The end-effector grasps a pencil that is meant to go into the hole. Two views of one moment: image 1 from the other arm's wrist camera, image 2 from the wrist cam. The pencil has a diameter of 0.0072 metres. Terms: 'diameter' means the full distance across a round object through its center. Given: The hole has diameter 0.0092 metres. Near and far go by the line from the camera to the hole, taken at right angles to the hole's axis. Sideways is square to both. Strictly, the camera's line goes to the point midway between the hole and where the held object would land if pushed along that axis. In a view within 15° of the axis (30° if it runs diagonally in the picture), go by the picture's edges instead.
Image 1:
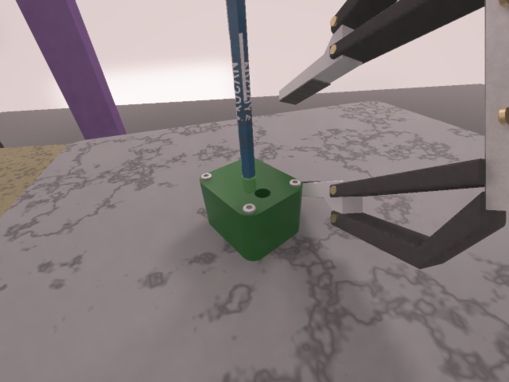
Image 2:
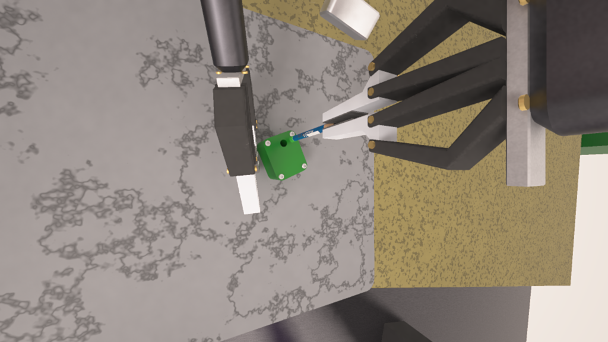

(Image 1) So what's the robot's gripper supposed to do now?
Move the pencil 7 mm to the right and 6 mm further from the camera. Then slide it straight in.
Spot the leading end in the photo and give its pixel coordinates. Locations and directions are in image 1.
(249,190)
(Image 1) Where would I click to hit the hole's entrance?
(262,193)
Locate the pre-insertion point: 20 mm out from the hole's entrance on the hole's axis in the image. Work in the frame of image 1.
(261,161)
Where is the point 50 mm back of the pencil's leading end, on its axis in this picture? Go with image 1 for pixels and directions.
(242,87)
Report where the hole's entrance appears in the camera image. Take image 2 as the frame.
(283,143)
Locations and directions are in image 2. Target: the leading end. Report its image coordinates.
(291,139)
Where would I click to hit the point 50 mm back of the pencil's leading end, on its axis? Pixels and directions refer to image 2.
(311,132)
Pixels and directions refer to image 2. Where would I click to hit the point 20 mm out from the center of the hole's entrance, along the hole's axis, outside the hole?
(289,141)
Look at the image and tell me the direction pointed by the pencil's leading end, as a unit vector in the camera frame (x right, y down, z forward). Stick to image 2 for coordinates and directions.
[-0.45, 0.00, 0.89]
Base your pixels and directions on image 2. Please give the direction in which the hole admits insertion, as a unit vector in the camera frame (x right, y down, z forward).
[-0.45, 0.00, 0.89]
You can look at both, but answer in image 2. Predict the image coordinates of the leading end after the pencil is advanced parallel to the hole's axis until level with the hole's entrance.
(289,140)
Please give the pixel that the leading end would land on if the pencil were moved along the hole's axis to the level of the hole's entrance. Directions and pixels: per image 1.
(250,200)
